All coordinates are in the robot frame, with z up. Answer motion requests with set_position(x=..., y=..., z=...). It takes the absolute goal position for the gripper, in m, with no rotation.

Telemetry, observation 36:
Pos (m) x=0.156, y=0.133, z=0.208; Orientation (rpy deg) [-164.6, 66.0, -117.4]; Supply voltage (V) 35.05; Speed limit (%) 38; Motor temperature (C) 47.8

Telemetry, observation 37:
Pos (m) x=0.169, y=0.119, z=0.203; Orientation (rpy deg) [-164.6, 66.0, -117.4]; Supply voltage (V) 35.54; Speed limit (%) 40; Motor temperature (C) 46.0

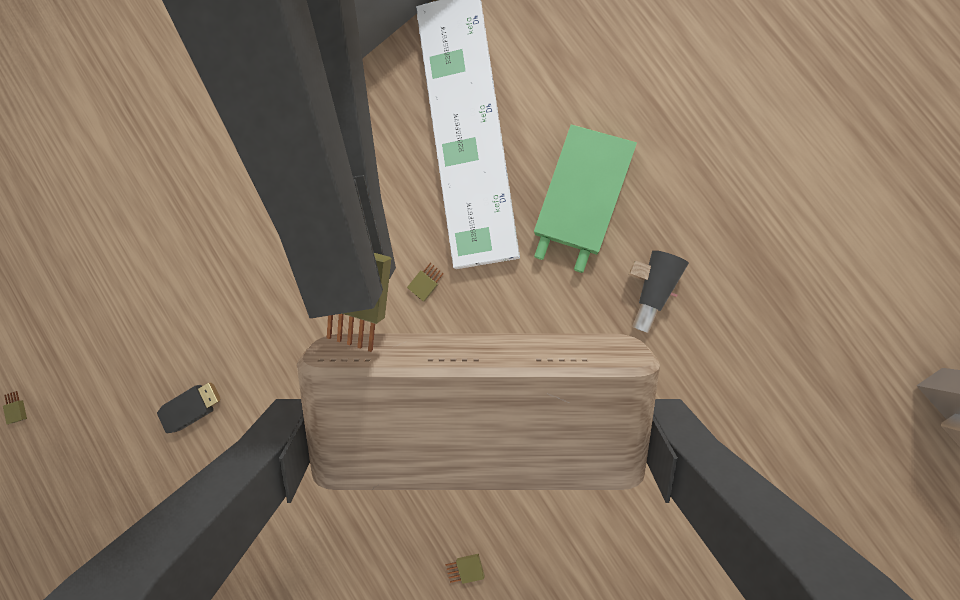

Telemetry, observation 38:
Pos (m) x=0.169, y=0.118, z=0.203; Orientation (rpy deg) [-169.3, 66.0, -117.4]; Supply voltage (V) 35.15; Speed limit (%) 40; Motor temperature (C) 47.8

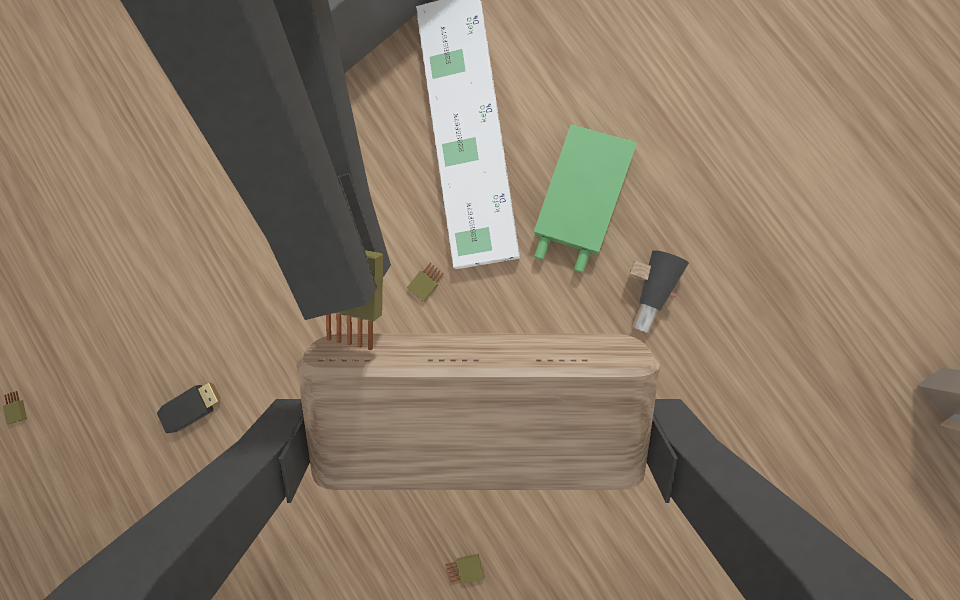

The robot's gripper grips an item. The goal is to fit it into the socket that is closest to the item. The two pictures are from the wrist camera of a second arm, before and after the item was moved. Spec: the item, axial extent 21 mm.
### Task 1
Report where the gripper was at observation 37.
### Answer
x=0.169, y=0.119, z=0.203
